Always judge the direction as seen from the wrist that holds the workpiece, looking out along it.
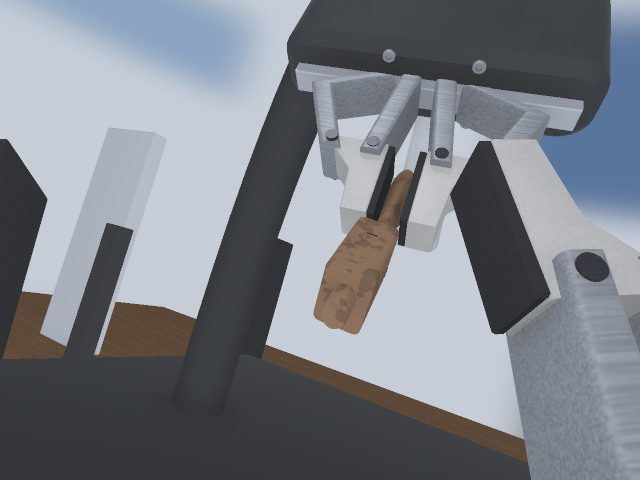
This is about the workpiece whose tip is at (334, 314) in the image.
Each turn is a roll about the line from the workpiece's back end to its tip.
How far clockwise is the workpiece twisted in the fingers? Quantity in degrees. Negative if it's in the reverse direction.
-8
